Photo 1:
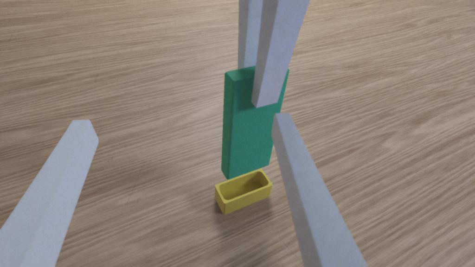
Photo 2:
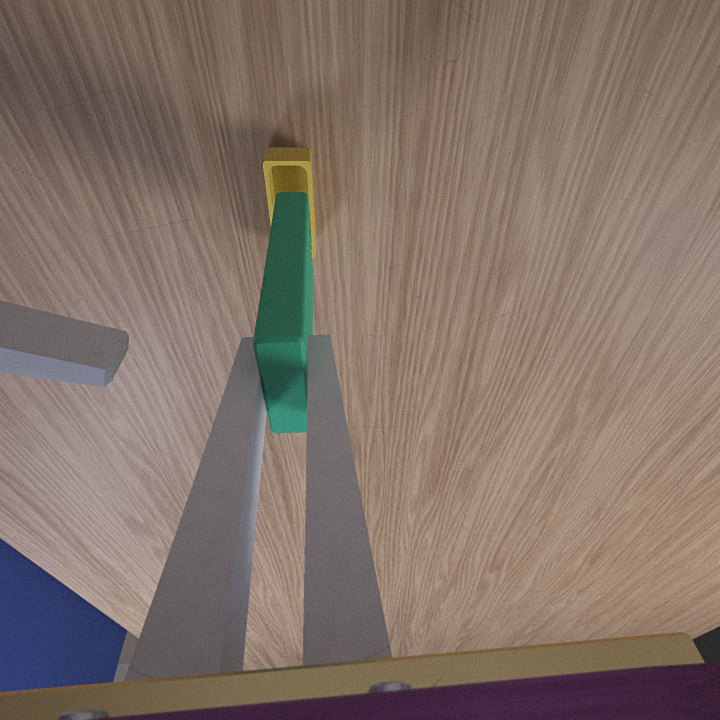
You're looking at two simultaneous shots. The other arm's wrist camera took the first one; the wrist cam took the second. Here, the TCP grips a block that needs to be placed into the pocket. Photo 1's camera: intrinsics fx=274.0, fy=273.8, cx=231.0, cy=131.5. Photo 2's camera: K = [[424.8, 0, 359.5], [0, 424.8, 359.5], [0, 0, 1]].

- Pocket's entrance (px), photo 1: [243, 185]
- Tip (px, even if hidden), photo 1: [245, 167]
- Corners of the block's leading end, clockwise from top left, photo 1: [221, 169], [261, 156], [268, 165], [227, 179]
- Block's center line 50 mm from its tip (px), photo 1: [251, 116]
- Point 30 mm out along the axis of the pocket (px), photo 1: [247, 159]
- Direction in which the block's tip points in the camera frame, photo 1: [-0.05, 0.73, 0.68]
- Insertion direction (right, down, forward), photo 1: [-0.05, 0.73, 0.68]
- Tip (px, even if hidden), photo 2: [295, 236]
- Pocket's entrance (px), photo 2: [291, 213]
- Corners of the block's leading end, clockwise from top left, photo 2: [278, 193], [305, 193], [310, 273], [287, 273]
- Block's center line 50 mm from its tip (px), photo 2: [290, 314]
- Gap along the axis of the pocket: 1.87 cm
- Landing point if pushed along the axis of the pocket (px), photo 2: [297, 215]
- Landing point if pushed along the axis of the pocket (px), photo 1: [243, 182]
